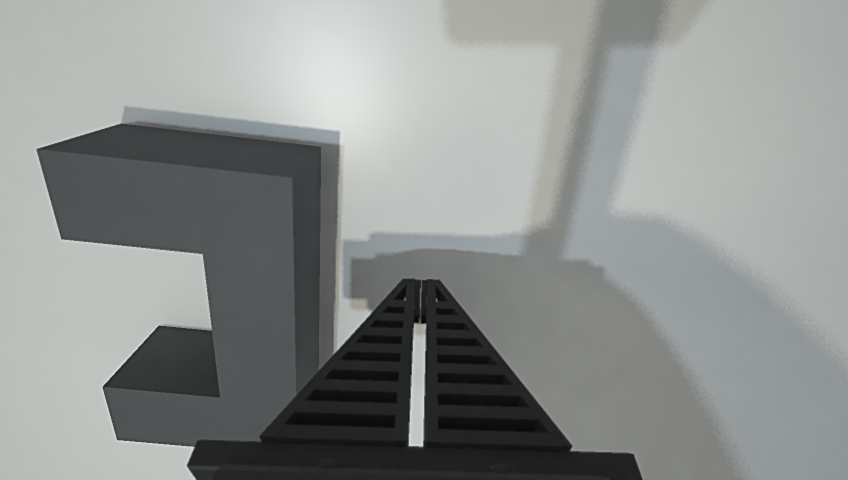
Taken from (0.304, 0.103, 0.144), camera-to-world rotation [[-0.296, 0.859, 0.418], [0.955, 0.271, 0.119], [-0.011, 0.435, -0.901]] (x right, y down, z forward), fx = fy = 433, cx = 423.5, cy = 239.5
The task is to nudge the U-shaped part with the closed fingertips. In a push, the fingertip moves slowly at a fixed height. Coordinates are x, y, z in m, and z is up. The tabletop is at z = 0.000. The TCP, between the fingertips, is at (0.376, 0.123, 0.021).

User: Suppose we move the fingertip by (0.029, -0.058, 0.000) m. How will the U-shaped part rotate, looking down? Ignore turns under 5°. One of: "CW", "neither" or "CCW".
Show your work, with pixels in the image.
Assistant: The push goes from (421, 283) to (235, 308).
In the image, it goes mostly left.
The center of mass is at (231, 301). Projected to the push's height, it's at (226, 308).
The push's line passes through the center of mass.
Pushing left, through the center of mass, slides it with almost no turn.
Answer: neither
